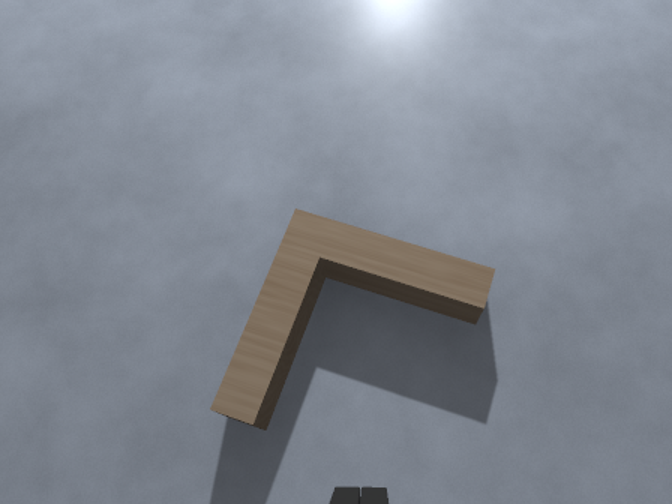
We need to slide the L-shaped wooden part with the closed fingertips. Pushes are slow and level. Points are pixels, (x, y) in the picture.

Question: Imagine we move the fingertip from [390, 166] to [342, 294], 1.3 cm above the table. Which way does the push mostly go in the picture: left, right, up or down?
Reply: down

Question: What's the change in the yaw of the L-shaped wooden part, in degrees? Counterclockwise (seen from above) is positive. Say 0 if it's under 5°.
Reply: 0
